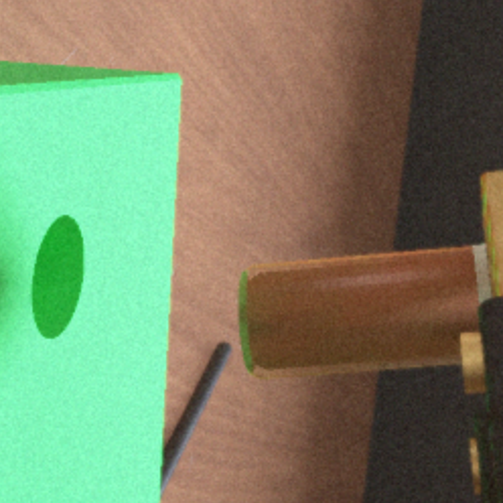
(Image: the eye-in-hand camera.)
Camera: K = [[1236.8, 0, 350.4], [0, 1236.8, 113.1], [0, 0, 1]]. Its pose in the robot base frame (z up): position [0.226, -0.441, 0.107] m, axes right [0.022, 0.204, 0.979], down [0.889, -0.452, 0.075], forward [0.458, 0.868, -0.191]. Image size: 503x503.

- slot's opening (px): (59, 276)
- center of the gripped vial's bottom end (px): (247, 322)
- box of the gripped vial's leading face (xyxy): [238, 271, 256, 373]
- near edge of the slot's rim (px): (33, 273)
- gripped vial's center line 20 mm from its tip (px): (432, 307)
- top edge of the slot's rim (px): (68, 215)
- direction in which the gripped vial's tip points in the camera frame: [-0.99, 0.09, 0.07]
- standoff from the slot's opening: 21.0 mm
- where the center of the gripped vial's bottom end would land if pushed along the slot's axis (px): (65, 302)

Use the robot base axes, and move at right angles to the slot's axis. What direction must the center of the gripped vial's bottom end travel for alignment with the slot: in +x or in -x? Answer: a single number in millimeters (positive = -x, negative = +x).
3.8

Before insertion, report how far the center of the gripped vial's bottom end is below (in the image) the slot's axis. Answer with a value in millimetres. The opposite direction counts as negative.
2.7

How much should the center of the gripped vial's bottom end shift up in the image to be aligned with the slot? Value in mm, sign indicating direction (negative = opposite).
2.7

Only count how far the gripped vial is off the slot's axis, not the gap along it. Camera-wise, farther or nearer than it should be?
Farther

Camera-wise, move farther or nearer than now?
Nearer

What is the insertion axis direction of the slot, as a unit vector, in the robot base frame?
[0.00, 0.00, -1.00]

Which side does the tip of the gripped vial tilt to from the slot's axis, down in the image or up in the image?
down

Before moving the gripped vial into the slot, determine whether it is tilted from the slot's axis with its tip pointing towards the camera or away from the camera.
towards

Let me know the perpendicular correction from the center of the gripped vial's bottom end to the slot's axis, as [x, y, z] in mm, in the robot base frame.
[-3.8, -0.6, 0.0]

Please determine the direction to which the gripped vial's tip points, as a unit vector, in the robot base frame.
[0.09, -0.18, -0.98]
